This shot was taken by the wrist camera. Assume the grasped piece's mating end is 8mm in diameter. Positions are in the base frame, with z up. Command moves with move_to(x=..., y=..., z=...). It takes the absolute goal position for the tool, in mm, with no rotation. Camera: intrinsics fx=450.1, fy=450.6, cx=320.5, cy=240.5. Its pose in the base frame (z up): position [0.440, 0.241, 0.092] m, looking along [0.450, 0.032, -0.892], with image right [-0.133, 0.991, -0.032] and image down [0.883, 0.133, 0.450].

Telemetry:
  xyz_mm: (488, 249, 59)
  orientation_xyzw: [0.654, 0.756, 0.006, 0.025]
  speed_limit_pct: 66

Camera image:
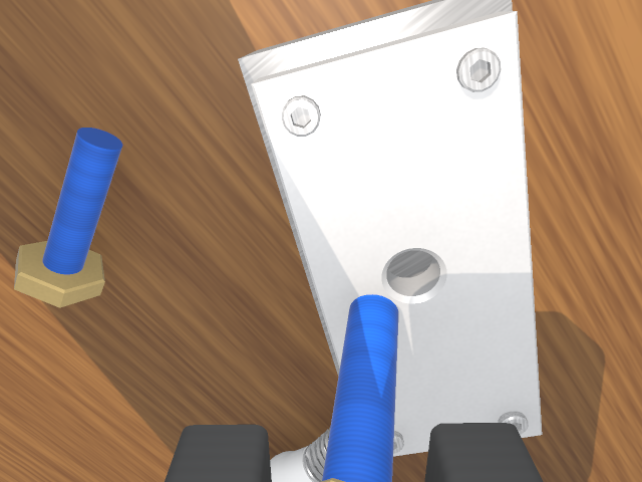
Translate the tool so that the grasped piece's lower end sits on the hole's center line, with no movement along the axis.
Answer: move_to(x=482, y=255, z=59)

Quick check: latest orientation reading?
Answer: [0.654, 0.756, 0.006, 0.025]
